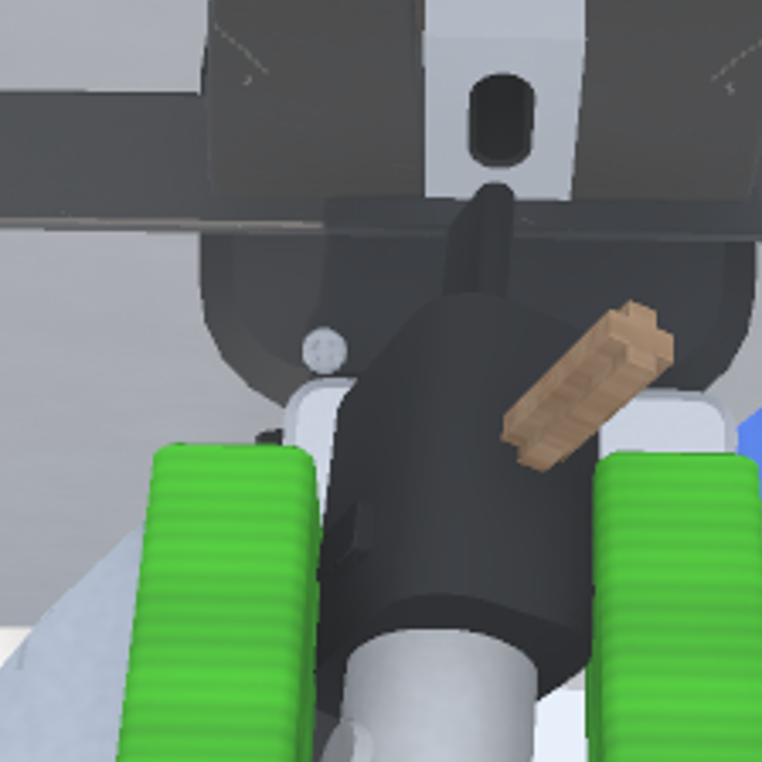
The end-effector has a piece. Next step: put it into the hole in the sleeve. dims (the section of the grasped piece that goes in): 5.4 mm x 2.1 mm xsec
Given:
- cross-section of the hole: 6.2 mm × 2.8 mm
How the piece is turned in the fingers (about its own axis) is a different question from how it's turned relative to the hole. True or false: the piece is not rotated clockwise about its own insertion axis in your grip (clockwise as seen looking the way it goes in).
False
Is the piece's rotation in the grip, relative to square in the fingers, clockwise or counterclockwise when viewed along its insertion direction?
Clockwise
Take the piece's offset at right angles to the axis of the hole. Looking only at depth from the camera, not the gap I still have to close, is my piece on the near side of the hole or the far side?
It's on the far side.
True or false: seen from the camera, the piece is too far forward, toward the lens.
False
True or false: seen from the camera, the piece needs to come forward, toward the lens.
True
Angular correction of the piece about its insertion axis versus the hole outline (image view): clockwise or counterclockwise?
counterclockwise
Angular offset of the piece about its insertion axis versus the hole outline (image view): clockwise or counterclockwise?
clockwise
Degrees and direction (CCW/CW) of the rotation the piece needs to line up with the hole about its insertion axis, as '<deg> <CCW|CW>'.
27 CCW
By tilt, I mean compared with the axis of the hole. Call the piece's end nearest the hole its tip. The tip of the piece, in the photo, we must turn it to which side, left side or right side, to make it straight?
left
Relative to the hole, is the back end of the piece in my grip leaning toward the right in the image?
No
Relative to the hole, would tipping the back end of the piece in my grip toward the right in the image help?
Yes
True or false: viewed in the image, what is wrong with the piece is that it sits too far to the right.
False
